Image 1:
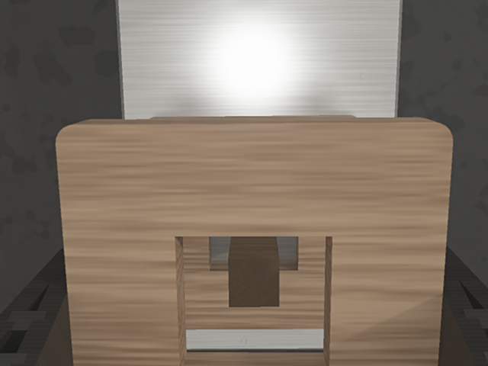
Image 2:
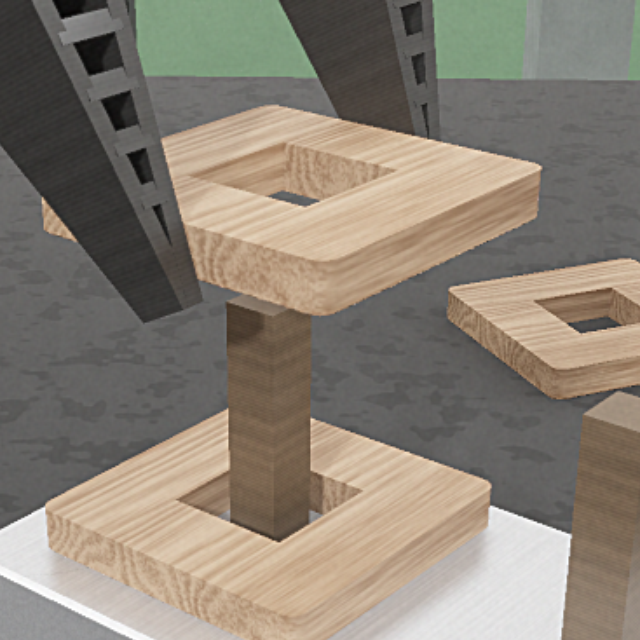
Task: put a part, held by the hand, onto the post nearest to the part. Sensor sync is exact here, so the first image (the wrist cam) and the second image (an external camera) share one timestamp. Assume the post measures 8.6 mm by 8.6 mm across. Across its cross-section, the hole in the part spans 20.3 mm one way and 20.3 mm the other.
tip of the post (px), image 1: (253, 283)
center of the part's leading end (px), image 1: (254, 288)
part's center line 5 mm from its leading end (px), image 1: (254, 303)
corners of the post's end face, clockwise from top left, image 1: (228, 259), (279, 259), (279, 307), (228, 307)
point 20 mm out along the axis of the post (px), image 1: (254, 342)
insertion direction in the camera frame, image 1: [0.01, -0.21, 0.98]
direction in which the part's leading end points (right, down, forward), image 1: [0.02, -0.20, 0.98]
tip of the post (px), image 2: (268, 299)
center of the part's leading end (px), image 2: (292, 223)
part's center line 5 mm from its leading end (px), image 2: (293, 187)
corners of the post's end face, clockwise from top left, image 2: (226, 301), (265, 284), (311, 298), (272, 316)
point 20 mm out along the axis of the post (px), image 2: (268, 162)
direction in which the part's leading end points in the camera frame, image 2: [0.00, 0.87, 0.49]
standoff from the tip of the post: 12 mm
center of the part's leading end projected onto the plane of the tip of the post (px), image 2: (292, 307)
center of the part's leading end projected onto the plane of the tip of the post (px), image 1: (254, 258)

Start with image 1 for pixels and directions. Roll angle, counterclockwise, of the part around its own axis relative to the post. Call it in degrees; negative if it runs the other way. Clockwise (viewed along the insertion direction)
0.0

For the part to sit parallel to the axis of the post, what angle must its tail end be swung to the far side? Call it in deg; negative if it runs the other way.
0.1

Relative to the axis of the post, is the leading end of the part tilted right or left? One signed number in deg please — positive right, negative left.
0.7

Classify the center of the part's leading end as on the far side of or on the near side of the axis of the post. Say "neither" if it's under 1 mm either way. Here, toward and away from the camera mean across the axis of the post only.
near side

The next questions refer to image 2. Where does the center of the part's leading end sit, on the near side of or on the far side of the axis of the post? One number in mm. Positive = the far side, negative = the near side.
-3
